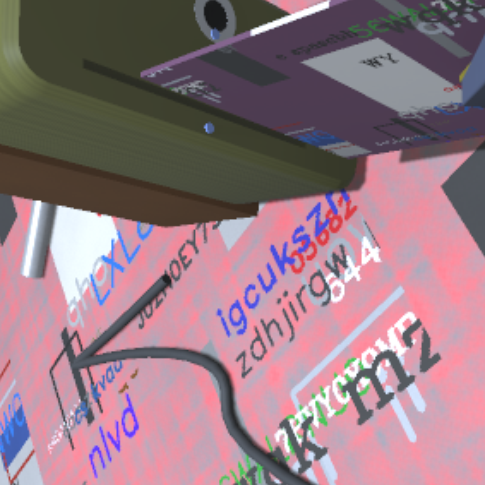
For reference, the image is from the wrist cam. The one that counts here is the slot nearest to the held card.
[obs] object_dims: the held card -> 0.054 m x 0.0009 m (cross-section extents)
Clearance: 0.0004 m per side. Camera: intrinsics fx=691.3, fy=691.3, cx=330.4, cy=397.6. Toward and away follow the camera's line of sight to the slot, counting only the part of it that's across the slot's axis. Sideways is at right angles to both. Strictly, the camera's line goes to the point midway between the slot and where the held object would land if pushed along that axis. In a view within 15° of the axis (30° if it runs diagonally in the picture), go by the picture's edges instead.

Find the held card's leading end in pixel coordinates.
[259, 122]
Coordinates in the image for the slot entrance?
[210, 110]
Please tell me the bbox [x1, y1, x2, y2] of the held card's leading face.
[146, 75, 344, 157]
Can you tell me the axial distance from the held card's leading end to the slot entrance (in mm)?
11.3
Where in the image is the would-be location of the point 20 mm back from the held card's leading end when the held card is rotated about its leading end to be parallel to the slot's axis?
[332, 102]
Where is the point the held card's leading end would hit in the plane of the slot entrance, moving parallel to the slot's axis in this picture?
[224, 131]
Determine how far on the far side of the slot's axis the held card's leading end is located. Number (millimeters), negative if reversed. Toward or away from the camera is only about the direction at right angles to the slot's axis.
1.9
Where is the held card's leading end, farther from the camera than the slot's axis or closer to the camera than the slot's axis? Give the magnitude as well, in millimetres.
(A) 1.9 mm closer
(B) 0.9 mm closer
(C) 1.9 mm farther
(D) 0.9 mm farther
C
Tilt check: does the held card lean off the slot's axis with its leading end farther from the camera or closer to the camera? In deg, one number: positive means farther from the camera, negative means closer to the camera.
-2
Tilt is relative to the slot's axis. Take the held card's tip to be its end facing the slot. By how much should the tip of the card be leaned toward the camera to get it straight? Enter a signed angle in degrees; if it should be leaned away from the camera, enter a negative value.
-2°
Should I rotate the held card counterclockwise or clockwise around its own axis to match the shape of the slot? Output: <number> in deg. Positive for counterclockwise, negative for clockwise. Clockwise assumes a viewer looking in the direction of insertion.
0
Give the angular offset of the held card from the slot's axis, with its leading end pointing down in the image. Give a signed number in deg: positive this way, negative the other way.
-1
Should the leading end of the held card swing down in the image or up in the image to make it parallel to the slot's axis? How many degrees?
1° down
